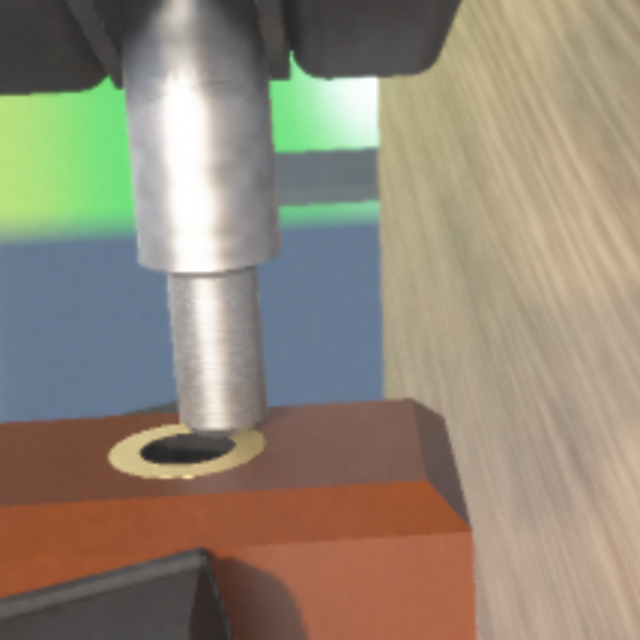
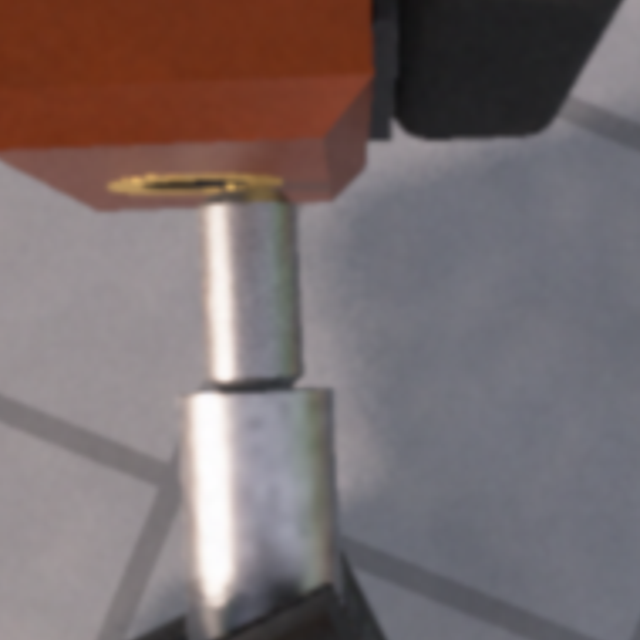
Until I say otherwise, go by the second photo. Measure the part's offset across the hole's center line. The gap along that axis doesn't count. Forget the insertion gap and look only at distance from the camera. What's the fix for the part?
Move it toward the camera.
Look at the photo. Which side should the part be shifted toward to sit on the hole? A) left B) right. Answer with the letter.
A
